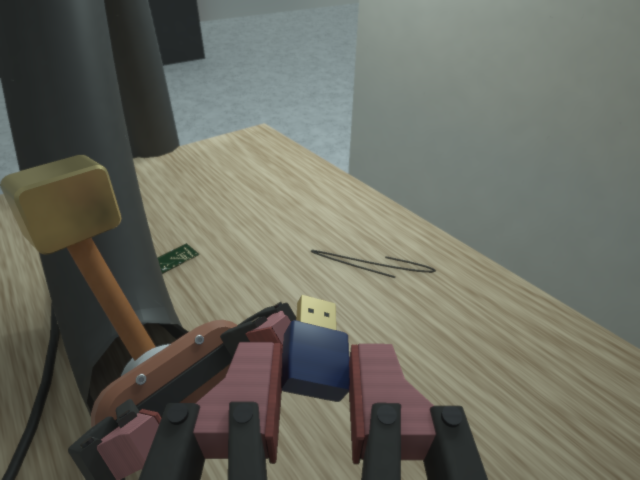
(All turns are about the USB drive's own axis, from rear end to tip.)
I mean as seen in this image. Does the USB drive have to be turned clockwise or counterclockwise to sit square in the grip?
counterclockwise

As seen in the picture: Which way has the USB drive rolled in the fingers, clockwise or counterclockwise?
clockwise

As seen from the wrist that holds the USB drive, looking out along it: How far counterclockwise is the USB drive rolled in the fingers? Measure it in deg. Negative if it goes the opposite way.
-20.8

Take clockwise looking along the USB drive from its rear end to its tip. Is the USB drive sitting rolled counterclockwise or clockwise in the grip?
clockwise
